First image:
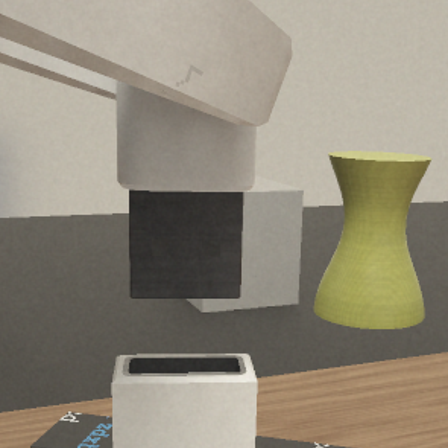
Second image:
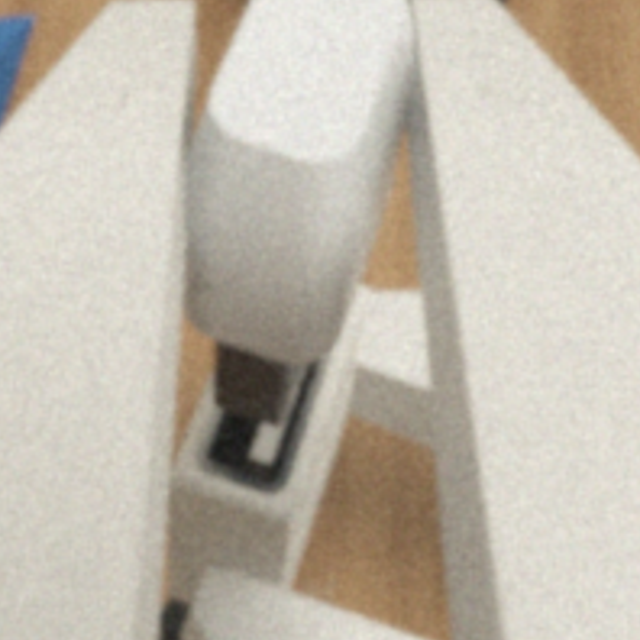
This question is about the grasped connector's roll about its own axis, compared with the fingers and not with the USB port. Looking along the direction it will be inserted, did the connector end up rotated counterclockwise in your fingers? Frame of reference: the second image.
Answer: No
